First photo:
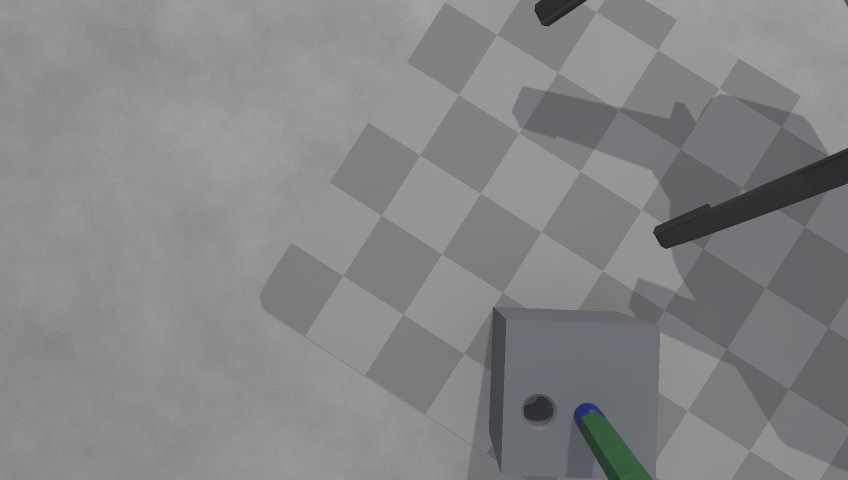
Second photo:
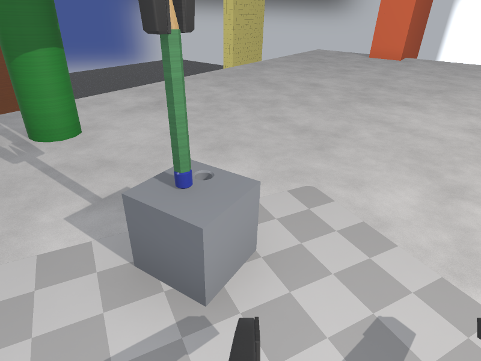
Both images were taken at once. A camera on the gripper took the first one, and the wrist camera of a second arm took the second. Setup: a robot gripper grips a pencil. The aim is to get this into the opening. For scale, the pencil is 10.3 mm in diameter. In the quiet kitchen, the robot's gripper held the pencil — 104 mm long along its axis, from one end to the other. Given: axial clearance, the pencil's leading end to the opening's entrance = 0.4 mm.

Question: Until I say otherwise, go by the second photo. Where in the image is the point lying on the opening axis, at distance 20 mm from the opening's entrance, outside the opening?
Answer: (202, 145)
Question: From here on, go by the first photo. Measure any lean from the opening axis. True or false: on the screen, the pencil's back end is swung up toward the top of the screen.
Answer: False
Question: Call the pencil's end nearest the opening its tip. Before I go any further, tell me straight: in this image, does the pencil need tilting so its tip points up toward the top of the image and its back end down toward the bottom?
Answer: No
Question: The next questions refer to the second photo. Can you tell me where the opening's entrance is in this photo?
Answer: (203, 175)
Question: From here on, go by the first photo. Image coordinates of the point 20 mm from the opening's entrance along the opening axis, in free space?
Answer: (548, 427)
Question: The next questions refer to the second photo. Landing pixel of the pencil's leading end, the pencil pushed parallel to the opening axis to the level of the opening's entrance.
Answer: (184, 186)
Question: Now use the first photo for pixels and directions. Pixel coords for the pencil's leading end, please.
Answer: (587, 415)
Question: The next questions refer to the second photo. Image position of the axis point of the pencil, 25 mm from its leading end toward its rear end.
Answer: (180, 145)
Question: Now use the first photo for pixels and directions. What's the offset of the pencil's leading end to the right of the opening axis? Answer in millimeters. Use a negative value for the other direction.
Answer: 17.8
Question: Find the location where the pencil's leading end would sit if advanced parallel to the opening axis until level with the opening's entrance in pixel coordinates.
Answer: (586, 415)
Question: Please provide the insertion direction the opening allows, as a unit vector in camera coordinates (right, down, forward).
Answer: [0.02, 0.02, 1.00]
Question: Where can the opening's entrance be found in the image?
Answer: (538, 412)
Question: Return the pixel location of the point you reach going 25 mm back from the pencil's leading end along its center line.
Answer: (603, 439)
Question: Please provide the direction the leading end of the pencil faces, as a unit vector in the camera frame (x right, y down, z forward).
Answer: [0.05, -0.04, 1.00]
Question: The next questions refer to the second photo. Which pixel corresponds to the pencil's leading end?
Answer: (184, 185)
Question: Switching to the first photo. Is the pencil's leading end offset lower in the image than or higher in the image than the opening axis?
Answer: lower
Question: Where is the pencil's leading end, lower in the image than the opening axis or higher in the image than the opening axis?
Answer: lower
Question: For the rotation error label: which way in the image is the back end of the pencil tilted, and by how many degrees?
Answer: Left, 2°
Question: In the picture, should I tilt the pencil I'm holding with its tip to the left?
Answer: Yes
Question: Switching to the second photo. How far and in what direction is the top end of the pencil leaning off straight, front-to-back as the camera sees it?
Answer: 3° away from the camera
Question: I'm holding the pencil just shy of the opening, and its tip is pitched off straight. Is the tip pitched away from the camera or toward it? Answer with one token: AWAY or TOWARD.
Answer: TOWARD
